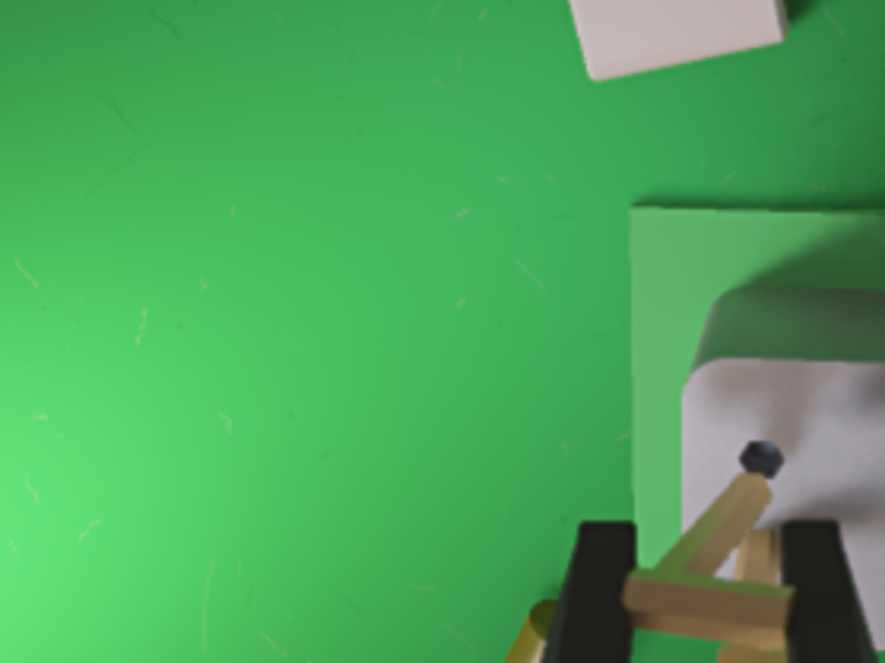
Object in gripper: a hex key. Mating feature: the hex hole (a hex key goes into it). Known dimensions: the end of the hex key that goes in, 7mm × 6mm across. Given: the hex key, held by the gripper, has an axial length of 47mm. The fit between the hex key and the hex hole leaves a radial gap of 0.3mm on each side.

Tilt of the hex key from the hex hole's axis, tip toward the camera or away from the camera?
away
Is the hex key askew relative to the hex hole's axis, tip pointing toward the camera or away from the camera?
away
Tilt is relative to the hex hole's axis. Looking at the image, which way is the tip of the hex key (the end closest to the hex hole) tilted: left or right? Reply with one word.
right
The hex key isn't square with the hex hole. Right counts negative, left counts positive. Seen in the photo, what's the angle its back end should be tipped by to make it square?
-11°
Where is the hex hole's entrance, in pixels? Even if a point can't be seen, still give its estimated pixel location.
(761, 460)
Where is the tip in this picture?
(751, 492)
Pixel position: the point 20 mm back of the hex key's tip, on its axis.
(715, 535)
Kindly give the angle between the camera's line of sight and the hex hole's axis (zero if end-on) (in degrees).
25
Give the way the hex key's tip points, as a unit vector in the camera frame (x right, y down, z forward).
[0.25, -0.13, 0.96]
